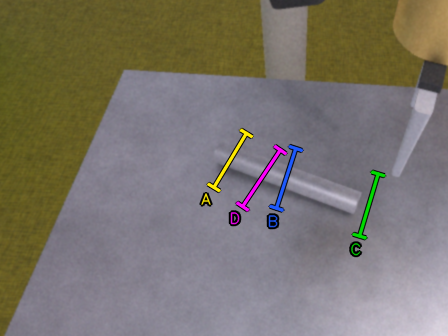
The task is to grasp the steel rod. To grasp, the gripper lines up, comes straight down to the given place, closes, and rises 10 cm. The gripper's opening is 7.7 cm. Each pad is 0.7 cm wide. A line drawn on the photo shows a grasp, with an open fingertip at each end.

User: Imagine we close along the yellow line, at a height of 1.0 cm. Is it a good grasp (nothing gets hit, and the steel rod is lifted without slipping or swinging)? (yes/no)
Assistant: no
